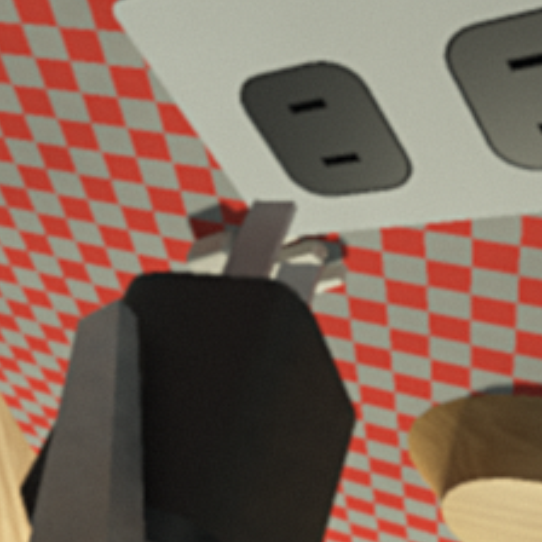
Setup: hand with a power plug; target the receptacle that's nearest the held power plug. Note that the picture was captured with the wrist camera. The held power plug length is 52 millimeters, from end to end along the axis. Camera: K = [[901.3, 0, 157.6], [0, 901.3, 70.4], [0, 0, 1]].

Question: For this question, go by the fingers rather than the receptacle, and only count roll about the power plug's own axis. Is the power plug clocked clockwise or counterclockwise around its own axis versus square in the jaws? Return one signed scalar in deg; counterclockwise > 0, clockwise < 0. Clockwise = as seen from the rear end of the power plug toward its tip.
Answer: -13
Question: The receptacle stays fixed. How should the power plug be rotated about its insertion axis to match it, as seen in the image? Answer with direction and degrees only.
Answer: counterclockwise 10 degrees
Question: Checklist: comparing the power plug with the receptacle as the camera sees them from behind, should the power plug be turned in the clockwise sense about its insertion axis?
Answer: No
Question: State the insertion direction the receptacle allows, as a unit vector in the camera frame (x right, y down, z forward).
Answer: [0.38, -0.63, 0.67]
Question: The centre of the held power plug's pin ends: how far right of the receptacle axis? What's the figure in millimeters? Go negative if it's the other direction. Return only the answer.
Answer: 0.5
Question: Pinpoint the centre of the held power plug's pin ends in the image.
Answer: (289, 234)
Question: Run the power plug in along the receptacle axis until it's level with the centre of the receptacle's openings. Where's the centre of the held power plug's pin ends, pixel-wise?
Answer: (337, 107)
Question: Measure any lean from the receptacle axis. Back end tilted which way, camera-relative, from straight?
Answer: Toward the camera.
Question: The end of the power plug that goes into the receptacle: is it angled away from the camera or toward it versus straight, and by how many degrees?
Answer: Away from the camera, 2°
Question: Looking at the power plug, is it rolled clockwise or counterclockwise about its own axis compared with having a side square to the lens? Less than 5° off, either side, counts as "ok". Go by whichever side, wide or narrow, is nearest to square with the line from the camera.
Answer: counterclockwise
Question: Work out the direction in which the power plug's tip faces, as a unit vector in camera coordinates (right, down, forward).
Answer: [0.39, -0.61, 0.69]
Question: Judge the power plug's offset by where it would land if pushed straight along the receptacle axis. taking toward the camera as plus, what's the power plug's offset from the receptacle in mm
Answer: +6.9 mm
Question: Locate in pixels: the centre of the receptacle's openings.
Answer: (324, 133)
